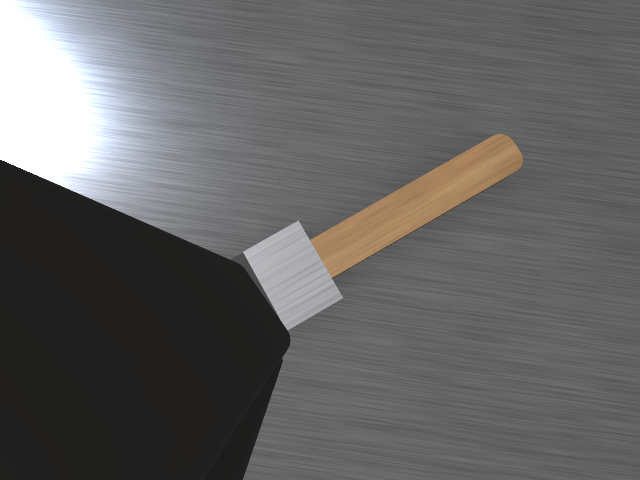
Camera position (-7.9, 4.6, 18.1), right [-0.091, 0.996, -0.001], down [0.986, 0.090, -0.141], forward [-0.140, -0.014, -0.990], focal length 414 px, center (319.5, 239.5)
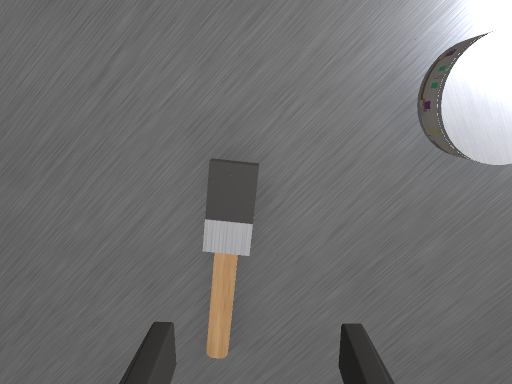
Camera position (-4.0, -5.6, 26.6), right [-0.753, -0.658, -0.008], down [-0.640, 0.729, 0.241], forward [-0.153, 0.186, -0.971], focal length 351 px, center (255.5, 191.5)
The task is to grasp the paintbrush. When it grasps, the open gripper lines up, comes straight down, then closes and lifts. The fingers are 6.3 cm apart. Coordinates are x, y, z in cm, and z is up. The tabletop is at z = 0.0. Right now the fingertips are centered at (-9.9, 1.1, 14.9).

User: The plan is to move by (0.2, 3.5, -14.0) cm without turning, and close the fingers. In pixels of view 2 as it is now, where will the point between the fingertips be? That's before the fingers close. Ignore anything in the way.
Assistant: (227, 254)

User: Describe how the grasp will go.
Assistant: It's held firmly, and lifts cleanly.
